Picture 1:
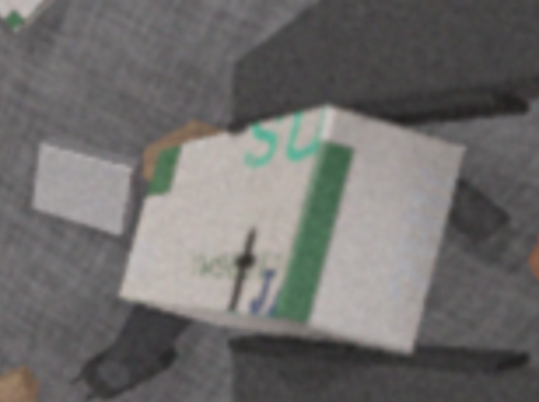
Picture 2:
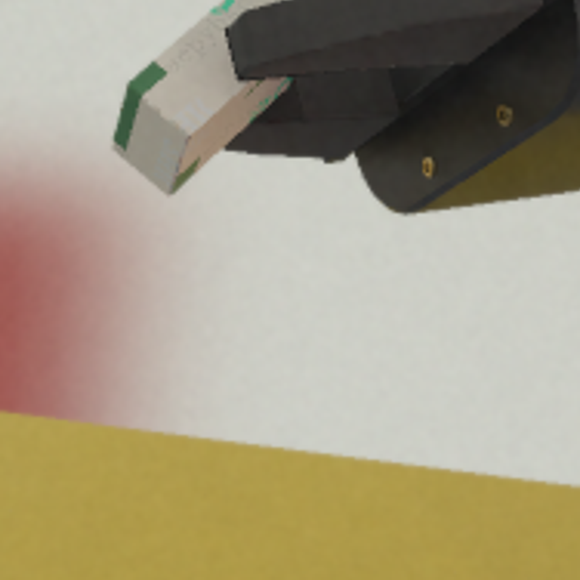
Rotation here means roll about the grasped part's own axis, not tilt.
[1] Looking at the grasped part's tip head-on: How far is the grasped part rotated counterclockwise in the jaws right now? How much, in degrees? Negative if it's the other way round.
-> +15

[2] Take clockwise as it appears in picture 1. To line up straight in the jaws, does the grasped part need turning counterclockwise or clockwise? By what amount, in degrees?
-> Counterclockwise, 15°
